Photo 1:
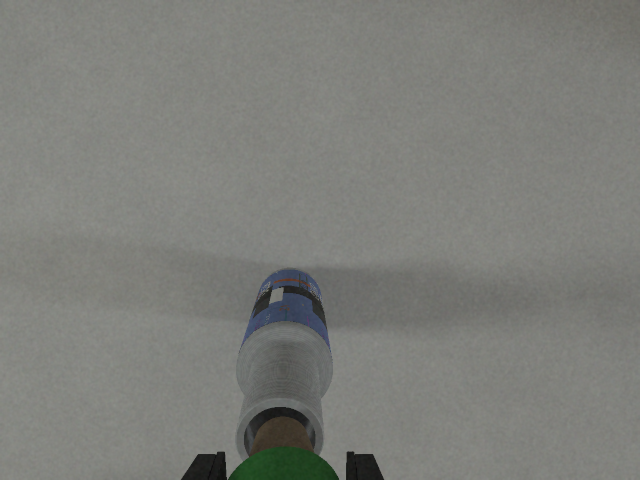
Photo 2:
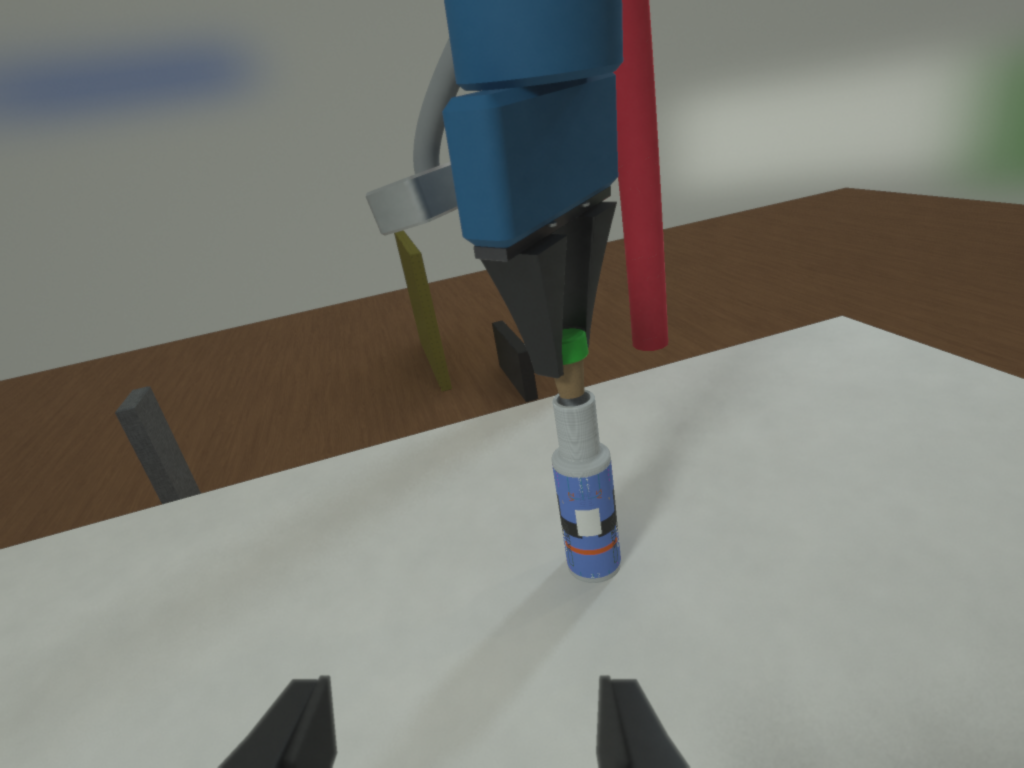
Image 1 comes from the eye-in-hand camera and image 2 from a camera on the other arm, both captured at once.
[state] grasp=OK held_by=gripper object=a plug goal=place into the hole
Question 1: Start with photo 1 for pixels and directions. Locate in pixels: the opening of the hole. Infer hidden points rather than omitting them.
[279, 439]

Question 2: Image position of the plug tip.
[281, 442]

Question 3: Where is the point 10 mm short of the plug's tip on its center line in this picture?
[282, 466]

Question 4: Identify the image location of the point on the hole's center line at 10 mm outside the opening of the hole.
[277, 466]

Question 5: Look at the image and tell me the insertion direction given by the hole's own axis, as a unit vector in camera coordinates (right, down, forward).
[-0.05, -0.17, 0.98]

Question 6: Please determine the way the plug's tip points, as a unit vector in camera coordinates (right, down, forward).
[-0.10, -0.09, 0.99]

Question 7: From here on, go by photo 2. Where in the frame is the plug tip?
[571, 393]

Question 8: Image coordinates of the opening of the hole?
[573, 398]

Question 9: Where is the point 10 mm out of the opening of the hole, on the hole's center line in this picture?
[571, 382]

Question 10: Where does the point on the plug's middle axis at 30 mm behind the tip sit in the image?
[563, 342]

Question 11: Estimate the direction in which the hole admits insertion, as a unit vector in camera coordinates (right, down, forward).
[0.16, 0.89, 0.43]

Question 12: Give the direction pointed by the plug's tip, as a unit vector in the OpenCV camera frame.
[0.19, 0.92, 0.35]

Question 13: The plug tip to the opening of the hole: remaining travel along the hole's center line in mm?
2.5 mm

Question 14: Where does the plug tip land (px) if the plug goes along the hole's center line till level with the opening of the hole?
[572, 397]

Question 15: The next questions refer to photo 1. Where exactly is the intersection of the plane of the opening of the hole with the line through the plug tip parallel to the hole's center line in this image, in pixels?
[282, 436]

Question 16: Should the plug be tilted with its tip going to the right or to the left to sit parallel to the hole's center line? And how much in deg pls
right, 3 degrees

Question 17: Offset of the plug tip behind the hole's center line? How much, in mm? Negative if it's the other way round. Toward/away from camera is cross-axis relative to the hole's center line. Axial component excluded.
-1.0

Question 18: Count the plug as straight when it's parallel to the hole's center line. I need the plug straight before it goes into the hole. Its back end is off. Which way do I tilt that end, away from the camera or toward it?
Away from the camera.

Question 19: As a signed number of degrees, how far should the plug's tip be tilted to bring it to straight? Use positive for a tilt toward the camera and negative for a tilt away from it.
+5°
